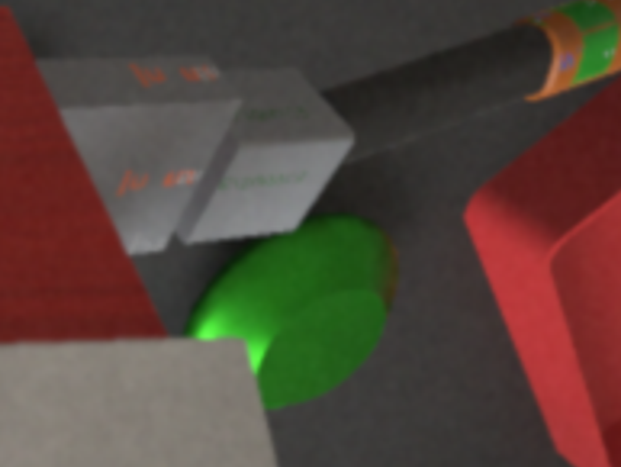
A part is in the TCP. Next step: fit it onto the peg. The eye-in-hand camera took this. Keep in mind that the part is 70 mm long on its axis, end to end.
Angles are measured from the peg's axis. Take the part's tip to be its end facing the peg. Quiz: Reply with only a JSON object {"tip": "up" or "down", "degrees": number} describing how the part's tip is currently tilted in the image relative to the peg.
{"tip": "down", "degrees": 11.8}
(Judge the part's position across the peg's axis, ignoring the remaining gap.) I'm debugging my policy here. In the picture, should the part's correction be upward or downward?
Upward
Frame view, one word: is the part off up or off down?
down
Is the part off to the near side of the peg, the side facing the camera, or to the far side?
near
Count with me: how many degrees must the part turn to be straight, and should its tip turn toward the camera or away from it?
11.5 degrees, toward the camera.
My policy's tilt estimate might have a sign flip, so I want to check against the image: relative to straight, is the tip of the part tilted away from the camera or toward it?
The tip is tilted away from the camera.
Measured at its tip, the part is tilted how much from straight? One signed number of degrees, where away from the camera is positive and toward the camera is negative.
+11.5°
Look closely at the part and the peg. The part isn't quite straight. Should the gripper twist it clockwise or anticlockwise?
anticlockwise
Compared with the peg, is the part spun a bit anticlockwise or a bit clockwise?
clockwise
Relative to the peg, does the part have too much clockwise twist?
Yes.
